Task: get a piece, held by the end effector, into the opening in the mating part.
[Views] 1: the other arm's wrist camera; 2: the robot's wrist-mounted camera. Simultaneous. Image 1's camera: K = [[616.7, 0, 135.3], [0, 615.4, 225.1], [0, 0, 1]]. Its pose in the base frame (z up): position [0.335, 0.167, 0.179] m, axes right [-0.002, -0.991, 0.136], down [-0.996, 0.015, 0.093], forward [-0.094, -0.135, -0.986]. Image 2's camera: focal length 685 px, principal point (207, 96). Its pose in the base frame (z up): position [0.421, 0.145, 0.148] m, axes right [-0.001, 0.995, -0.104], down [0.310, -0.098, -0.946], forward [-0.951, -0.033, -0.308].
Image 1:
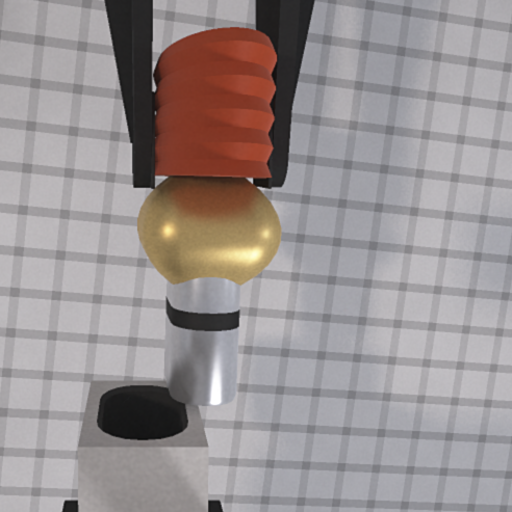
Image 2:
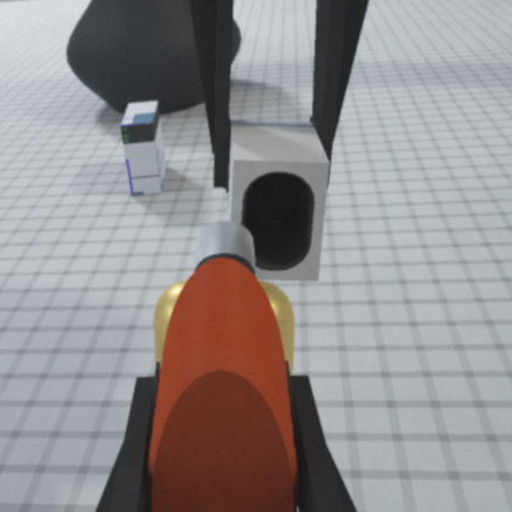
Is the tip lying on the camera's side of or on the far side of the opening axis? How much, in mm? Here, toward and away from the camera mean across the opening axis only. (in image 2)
far side, 7.4 mm
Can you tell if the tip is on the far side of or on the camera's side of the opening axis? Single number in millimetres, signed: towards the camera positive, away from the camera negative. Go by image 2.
-7.4
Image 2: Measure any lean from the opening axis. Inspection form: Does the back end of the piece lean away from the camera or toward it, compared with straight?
The back end leans 2° away from the camera.
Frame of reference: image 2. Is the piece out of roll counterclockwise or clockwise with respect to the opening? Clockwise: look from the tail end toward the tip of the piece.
counterclockwise
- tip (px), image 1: (198, 387)
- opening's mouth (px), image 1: (142, 409)
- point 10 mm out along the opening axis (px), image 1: (142, 352)
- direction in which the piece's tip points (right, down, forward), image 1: [-0.03, 1.00, 0.07]
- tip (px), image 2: (225, 260)
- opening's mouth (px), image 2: (277, 222)
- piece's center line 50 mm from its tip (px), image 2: (223, 455)
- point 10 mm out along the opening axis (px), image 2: (282, 246)
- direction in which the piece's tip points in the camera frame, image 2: [0.03, -0.33, 0.94]
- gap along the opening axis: 0.5 mm
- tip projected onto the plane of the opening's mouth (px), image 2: (225, 259)
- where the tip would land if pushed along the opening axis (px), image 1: (198, 389)
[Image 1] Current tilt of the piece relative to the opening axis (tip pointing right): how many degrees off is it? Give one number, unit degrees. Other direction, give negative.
-1
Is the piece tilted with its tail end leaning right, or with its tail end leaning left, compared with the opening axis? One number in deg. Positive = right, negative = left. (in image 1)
1
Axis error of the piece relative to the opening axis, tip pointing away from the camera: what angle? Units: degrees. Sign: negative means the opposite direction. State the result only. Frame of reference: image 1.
-2
